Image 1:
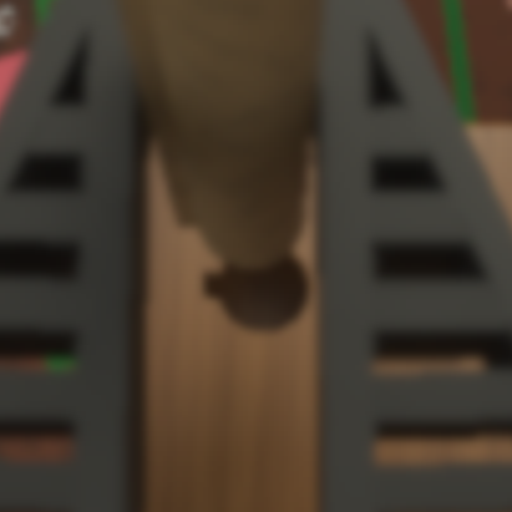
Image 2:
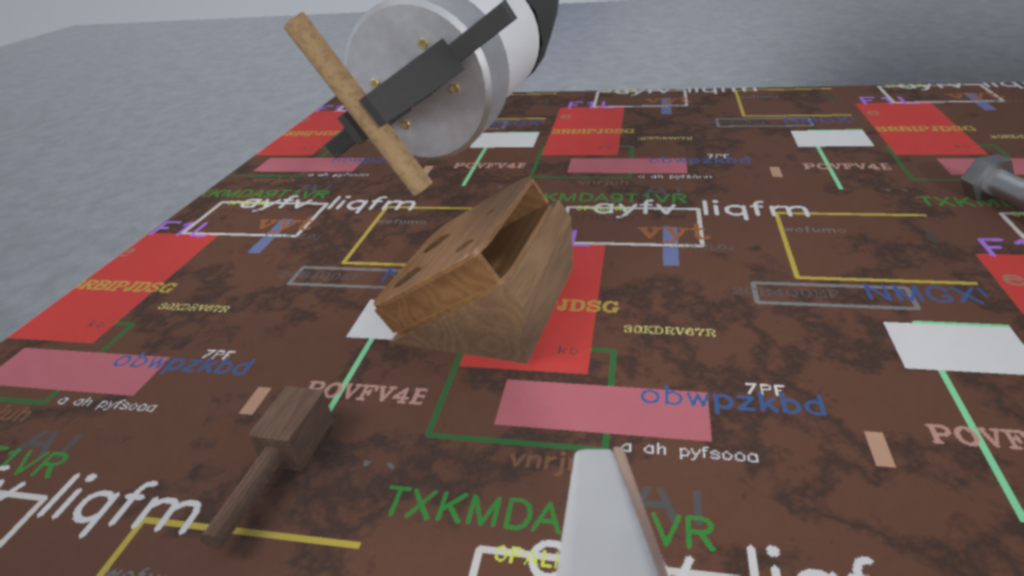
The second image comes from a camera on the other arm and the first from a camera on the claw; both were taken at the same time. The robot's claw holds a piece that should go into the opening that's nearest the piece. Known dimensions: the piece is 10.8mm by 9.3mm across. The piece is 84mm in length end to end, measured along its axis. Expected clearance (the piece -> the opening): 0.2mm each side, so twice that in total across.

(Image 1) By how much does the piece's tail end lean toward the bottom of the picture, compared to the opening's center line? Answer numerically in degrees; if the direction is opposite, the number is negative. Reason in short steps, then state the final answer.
Tip at (250, 215)
50 mm back along its center line: (238, 19)
If it were straight, that would be at (238, 19)
The difference has a component of 0.0 px toward the top of the picture
At about 17.24 px/mm, that's 0.0 / 17.24 = 0.0 mm
Its tail end leans asin(0.0 / 50) = 0° that way
Final answer: 0
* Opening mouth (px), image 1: (263, 286)
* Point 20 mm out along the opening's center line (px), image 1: (262, 248)
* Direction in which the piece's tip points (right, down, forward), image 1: [0.00, 0.36, 0.93]
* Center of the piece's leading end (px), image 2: (422, 190)
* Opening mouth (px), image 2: (464, 245)
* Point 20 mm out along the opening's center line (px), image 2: (437, 210)
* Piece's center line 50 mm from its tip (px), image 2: (347, 92)
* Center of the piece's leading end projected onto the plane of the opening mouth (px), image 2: (464, 245)
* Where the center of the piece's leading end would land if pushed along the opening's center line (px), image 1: (255, 280)
